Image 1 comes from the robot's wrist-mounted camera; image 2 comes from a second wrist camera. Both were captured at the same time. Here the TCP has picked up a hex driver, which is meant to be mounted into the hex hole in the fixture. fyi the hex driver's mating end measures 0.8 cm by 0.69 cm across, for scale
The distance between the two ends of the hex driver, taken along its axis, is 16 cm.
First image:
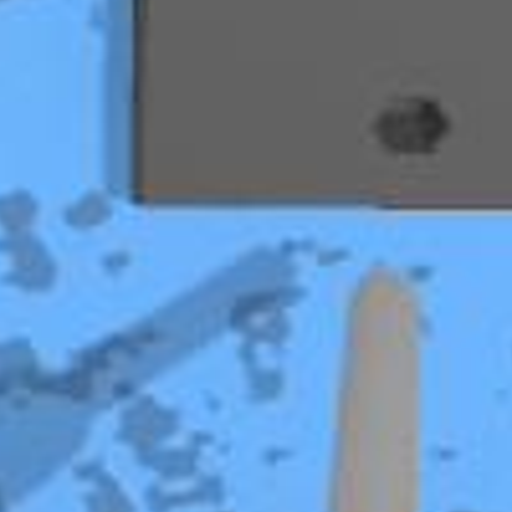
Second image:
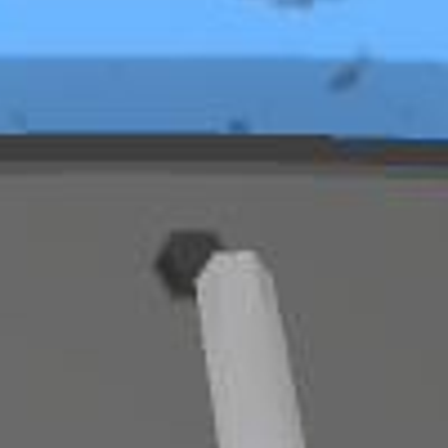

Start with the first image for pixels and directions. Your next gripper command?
Swing the hex driver's tail end 3.0 deg to the right and 21.2 deg further from the camera, pivoting on its tip. Move the hex driver 6.6 mm to the right and 4.8 mm nearer to the camera. Then push it straight in.
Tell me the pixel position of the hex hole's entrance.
(411, 129)
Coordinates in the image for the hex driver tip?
(383, 298)
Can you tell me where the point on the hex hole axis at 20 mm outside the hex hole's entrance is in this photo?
(430, 227)
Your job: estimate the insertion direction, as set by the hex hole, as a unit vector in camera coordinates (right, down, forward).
[-0.02, -0.60, 0.80]
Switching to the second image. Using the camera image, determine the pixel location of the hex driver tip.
(233, 276)
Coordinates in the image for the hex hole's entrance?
(193, 265)
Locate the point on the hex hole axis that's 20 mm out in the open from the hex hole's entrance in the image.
(184, 317)
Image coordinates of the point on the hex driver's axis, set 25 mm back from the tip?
(259, 430)
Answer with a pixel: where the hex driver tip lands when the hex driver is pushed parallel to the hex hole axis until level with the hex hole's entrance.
(240, 215)
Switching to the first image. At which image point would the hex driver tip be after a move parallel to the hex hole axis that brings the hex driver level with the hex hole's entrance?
(362, 172)
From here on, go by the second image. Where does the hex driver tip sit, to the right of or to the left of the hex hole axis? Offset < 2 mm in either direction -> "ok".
right
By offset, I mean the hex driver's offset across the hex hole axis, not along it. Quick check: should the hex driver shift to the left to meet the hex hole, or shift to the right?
It should shift to the left.
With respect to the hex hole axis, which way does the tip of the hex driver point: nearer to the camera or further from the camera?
nearer
